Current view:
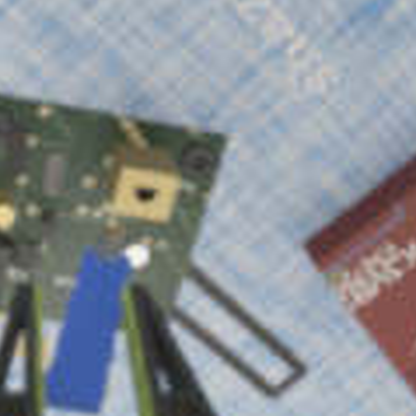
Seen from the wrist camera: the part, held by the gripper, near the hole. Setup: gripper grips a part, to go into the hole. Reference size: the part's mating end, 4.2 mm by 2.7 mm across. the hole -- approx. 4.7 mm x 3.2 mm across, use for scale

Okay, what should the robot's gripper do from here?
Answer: Tilt the part's tail end 11° right and 5° away from the camera, pivoting on its leading end. Twist it 7° clockwise, as seen from its tail end. Move the part 7 mm right. Then guide it straight in.
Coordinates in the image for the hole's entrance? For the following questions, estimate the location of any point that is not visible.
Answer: (145, 194)
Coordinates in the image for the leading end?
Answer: (115, 228)
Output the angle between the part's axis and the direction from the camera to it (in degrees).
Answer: 28
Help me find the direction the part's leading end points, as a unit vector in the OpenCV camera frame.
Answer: [0.22, -0.44, 0.87]
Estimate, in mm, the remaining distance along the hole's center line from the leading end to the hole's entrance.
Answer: 9 mm
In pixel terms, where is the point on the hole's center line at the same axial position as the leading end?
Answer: (152, 219)
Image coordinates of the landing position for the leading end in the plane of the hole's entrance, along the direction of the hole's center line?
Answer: (109, 203)
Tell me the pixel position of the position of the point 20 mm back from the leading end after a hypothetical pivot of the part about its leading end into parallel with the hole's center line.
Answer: (128, 292)
